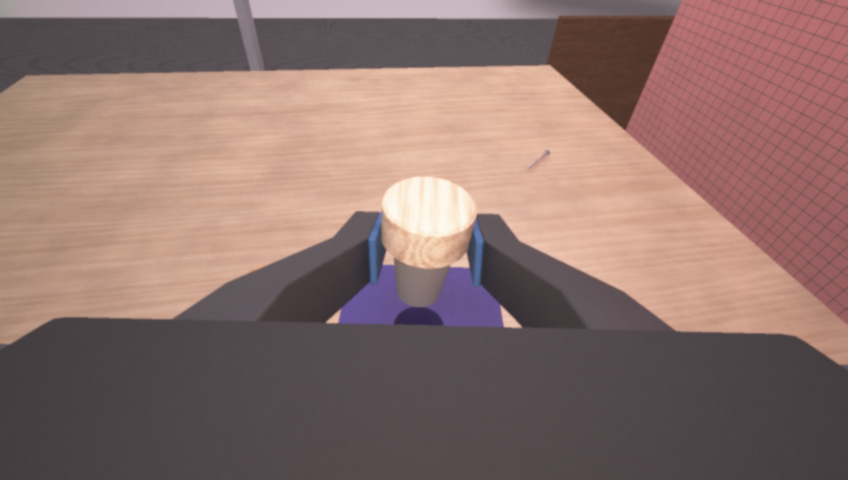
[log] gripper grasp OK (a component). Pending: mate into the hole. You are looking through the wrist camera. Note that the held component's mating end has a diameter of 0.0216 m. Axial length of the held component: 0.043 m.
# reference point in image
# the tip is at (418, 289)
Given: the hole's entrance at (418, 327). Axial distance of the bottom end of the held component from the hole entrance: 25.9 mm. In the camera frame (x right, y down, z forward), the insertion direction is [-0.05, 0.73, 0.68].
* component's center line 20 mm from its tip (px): (423, 252)
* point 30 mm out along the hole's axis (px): (421, 282)
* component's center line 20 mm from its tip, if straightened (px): (420, 253)
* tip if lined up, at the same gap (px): (421, 289)
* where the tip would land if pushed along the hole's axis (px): (416, 326)
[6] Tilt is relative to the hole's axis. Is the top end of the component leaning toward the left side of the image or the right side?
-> Right side
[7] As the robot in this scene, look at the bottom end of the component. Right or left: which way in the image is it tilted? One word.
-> left
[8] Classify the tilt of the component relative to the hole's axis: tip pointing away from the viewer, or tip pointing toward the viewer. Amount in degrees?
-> 1 deg toward
